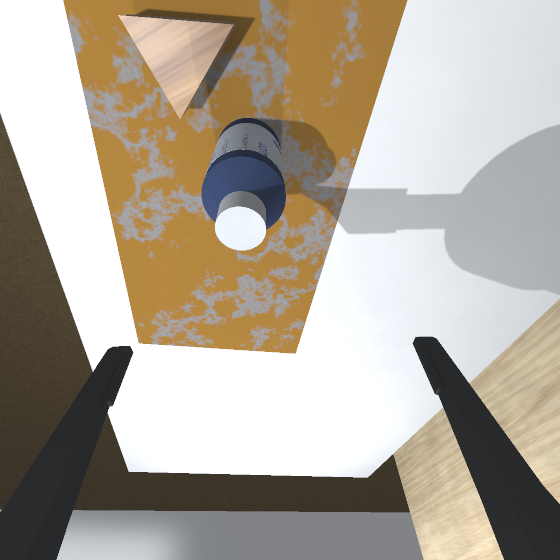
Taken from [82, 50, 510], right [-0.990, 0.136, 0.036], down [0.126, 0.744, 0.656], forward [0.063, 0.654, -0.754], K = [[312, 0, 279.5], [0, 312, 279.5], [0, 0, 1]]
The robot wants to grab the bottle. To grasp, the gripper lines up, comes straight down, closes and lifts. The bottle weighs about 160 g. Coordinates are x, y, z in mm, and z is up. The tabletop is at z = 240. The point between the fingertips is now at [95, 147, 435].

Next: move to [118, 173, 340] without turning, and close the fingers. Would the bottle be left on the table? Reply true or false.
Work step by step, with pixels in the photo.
Open fingertips: [163, 259] and [324, 255]
Their height above the table: 100 mm
Way in: clear.
Between the pads: nothing. They close 18 mm to the side of it.
Answer: true
